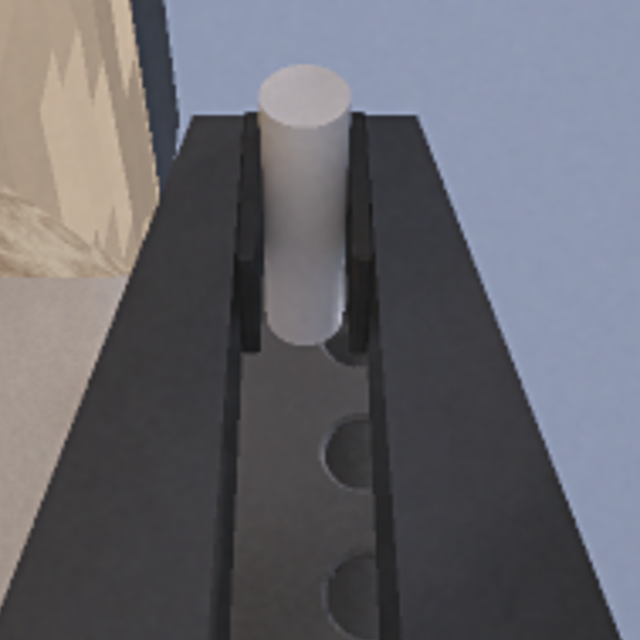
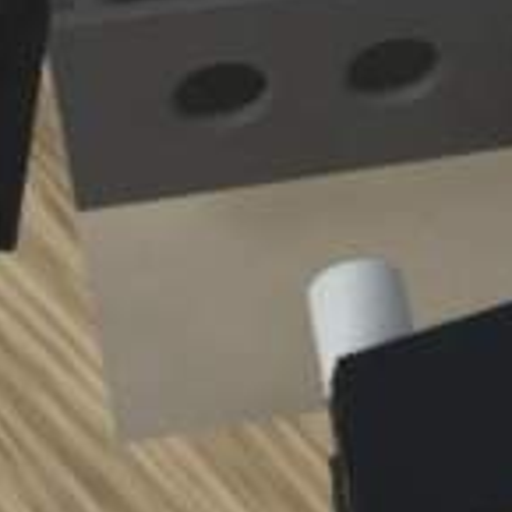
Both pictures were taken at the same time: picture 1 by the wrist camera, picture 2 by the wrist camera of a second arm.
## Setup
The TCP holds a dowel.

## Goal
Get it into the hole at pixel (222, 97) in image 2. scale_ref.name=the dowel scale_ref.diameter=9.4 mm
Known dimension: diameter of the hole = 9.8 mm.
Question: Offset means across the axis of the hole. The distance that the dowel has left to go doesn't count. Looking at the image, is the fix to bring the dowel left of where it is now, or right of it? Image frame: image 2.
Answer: The fix is to bring it left.
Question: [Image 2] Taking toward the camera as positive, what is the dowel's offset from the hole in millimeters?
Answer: -7.8 mm
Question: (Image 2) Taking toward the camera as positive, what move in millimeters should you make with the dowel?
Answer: 7.8 mm
